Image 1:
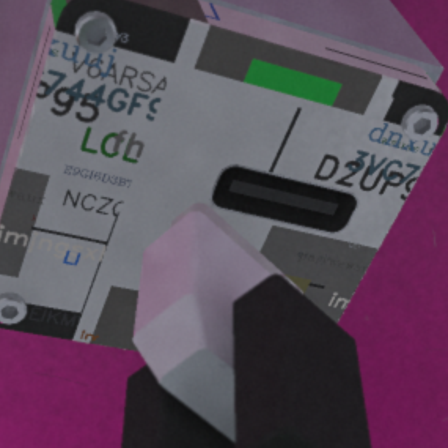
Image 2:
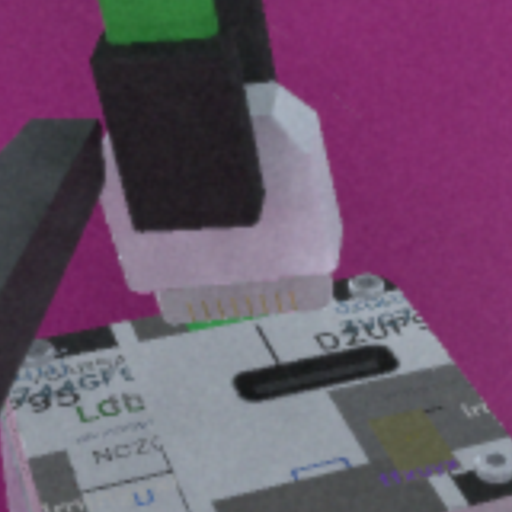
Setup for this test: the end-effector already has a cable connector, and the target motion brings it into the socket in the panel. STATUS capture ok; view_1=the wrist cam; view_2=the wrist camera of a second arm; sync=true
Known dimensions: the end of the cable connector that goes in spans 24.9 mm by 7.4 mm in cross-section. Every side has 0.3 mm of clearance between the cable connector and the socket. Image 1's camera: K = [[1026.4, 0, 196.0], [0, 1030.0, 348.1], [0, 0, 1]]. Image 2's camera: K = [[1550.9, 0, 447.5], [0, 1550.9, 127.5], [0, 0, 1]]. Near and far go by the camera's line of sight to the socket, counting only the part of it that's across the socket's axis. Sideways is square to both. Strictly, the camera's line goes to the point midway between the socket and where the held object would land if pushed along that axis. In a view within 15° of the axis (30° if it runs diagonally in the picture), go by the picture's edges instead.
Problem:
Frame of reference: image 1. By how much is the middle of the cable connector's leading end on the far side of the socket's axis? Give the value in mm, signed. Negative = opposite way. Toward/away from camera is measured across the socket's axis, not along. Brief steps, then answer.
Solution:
Image 1: leading end at (238, 262), socket at (285, 200)
Image 2: leading end at (248, 302), socket at (316, 372)
Let g be the gap along the axis, d the offset away from image 1's camera, and s the offset to the right in image 1
s ≈ -10.6 mm
In image 1 it looks 5.6 mm out along the axis: 0.59 g + 0.81 d + 0.04 s = 5.6
In image 2 it looks 10.3 mm out along the axis: 0.82 g - 0.29 d + 0.49 s = 10.3
Solving: g = 17.1 mm, d = -5.0 mm
So: -5.0
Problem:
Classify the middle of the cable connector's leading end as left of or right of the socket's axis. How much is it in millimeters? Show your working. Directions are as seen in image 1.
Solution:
Leading end at (238, 262), socket at (285, 200)
Gap along the axis ≈ 17.2 mm
Pushed straight in, it lands at (217, 201)
Its miss has a component of 64.0 px left
Scale that way ≈ 6.01 px/mm
Offset = 64.0 / 6.01 = 10.6 mm
So: 10.6 mm left
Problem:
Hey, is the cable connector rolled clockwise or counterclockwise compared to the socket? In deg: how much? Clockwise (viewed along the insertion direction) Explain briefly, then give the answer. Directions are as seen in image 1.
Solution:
Across its leading end, its midline runs from (221, 275) to (256, 248)
Matched to the socket, that would run from (229, 280) to (247, 243)
So it's rolled about 25° clockwise
So: 25° clockwise
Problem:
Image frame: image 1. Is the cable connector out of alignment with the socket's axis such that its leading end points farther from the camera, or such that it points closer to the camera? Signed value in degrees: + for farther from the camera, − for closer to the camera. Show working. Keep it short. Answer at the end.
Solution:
Leading end at (238, 262)
10 mm back along its center line: (239, 301)
If it were straight, that would be at (252, 302)
The difference has a component of 5.4 px closer to the camera
At about 5.22 px/mm, that's 5.4 / 5.22 = 1.0 mm
Its tail end leans asin(1.0 / 10) = 6° that way, so its leading end points farther from the camera
So: 6
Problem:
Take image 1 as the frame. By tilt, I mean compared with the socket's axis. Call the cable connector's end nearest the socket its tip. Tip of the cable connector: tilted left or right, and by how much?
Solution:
Right by 10°
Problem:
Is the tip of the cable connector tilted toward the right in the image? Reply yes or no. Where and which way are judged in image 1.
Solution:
yes
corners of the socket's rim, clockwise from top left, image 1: (225, 163), (361, 196), (341, 234), (207, 204)
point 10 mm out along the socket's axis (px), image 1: (300, 234)
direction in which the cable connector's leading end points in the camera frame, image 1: [0.03, -0.63, 0.78]
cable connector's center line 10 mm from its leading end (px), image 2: (234, 247)
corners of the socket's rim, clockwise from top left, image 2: (229, 375), (384, 342), (403, 369), (244, 404)
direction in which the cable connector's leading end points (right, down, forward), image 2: [0.14, 0.83, 0.53]
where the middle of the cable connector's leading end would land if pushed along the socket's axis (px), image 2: (251, 399)
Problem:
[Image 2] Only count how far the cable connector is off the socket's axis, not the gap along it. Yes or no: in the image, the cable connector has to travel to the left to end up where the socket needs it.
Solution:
No
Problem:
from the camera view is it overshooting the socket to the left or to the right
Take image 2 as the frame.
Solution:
to the left
